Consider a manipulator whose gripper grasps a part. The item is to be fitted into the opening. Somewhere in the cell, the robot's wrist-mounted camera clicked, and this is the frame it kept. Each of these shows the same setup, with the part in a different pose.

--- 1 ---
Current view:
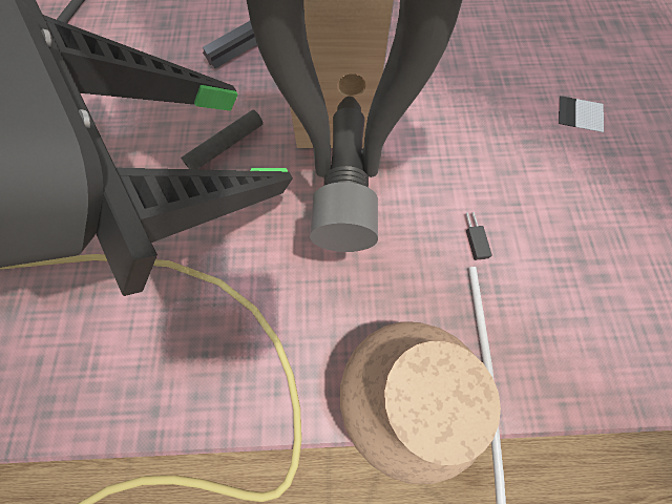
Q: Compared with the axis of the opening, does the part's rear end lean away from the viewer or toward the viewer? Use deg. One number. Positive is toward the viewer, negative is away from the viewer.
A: 1

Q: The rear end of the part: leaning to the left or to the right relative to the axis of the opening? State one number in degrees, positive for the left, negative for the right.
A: 2

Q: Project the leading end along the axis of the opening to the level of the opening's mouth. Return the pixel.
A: [349, 80]

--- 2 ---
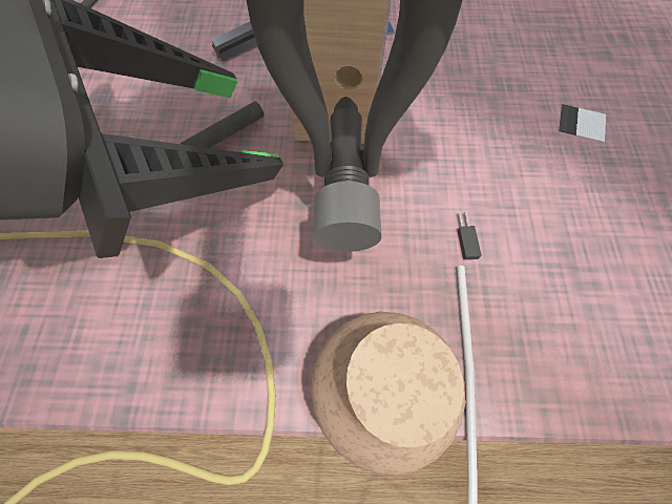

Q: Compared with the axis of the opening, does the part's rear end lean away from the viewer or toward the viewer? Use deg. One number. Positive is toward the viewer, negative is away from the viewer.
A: 0

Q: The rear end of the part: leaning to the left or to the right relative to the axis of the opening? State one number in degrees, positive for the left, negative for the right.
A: -4

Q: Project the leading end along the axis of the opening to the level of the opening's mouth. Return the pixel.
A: [348, 73]

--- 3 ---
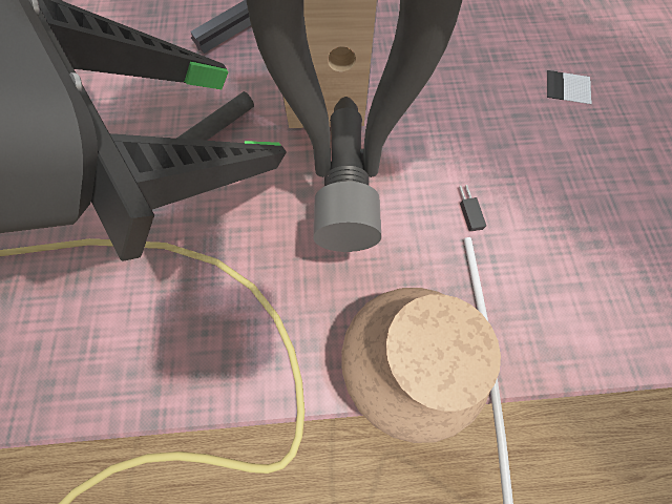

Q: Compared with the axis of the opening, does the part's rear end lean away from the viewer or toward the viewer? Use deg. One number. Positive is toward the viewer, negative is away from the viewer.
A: 2

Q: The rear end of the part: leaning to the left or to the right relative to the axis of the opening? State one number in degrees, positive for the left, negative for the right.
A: 2

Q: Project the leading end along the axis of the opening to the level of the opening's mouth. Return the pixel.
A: [343, 62]

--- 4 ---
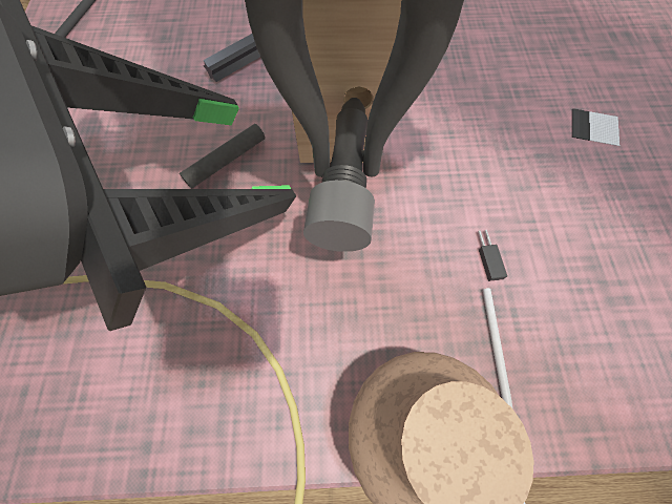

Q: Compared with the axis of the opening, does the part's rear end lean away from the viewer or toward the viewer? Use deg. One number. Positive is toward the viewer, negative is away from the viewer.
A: 1

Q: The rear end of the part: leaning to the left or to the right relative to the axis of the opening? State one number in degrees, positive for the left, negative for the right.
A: 7

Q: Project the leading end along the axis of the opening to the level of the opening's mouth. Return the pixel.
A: [354, 102]

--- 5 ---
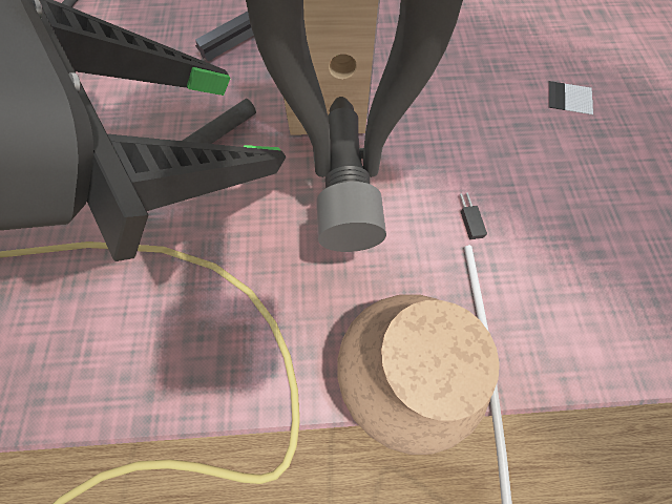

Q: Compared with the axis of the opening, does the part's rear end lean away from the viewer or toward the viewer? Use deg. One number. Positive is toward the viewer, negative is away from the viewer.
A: 0

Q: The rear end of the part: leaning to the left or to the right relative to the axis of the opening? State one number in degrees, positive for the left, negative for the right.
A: -2

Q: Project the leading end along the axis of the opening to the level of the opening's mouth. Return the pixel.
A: [339, 66]

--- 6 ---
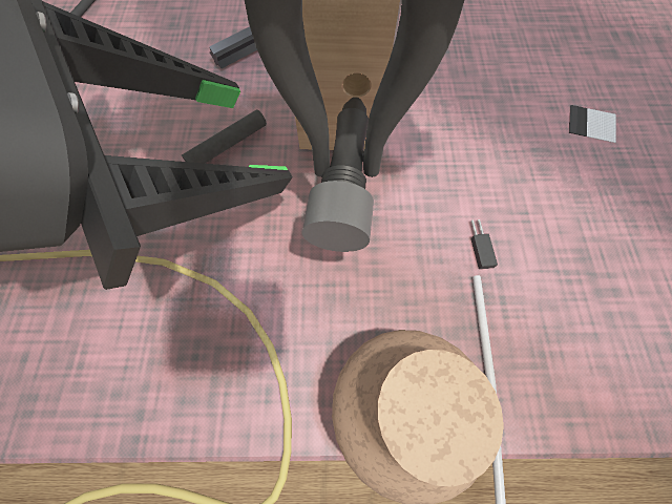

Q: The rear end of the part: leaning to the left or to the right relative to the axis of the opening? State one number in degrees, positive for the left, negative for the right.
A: 5

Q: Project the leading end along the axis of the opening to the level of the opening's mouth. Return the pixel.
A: [356, 86]

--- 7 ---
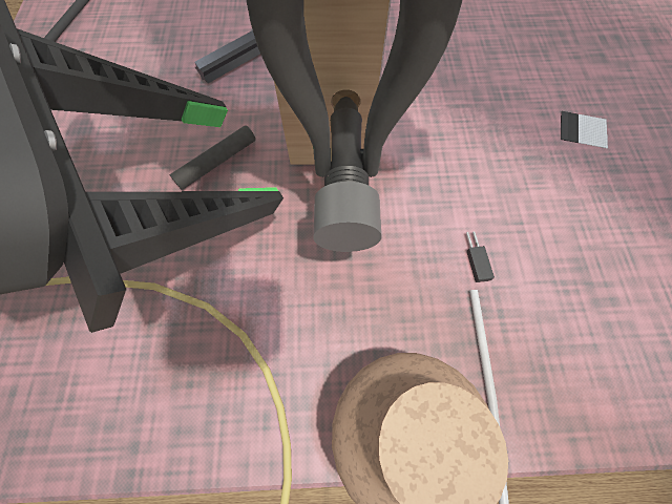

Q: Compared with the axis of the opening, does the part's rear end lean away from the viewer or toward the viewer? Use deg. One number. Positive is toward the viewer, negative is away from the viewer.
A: 0

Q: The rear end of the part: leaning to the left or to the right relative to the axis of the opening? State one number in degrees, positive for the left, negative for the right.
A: 0

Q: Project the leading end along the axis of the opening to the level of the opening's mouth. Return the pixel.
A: [345, 101]

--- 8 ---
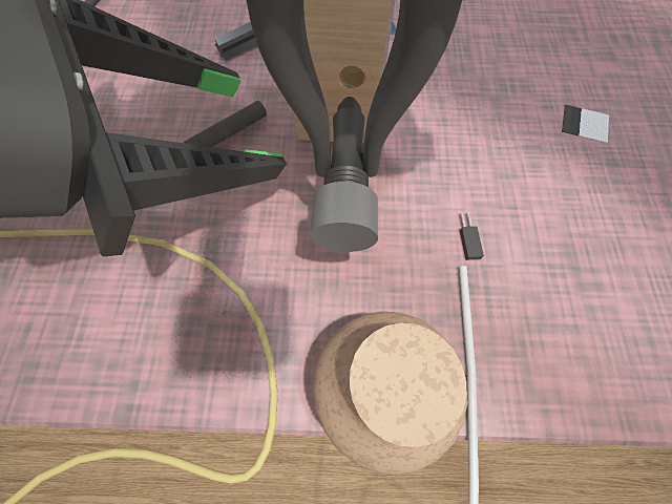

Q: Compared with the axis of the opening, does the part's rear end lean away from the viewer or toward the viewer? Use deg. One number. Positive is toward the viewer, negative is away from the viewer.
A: 0

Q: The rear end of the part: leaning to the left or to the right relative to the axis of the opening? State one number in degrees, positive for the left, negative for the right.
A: -2

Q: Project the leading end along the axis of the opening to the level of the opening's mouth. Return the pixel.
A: [351, 73]
